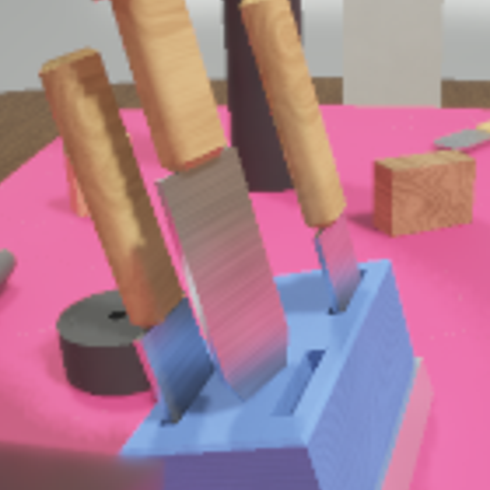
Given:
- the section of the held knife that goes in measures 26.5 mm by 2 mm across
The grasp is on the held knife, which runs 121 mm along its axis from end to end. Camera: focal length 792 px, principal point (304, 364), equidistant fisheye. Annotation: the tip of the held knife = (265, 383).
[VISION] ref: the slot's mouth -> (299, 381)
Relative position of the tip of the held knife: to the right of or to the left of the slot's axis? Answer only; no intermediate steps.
left
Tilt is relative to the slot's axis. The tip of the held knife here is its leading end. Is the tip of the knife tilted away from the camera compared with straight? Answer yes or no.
no
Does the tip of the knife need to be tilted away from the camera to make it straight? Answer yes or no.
yes
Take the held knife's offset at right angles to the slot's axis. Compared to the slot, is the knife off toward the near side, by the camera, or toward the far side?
Toward the far side, 3.3 mm.
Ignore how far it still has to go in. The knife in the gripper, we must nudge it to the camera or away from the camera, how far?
To the camera, 3.3 mm.
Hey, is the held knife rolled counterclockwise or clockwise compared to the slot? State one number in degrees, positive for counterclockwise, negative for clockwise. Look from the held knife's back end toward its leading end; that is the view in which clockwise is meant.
-15
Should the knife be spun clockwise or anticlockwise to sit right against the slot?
anticlockwise
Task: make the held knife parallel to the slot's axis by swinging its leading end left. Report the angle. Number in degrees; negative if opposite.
-1
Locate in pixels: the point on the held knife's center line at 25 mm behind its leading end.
(235, 288)
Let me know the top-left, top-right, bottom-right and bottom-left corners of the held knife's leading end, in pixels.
(242, 402), (283, 366), (286, 366), (246, 402)
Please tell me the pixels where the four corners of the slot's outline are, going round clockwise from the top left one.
(305, 351), (326, 348), (292, 415), (269, 417)
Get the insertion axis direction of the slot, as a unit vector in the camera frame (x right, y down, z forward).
[0.27, 0.86, 0.43]
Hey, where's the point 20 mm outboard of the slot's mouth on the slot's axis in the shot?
(275, 306)
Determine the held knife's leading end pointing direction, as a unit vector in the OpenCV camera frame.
[0.26, 0.88, 0.40]
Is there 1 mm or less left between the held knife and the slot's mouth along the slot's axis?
yes
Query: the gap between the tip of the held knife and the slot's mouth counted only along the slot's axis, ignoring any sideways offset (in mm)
0.5
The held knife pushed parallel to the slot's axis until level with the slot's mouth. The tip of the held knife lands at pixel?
(265, 385)
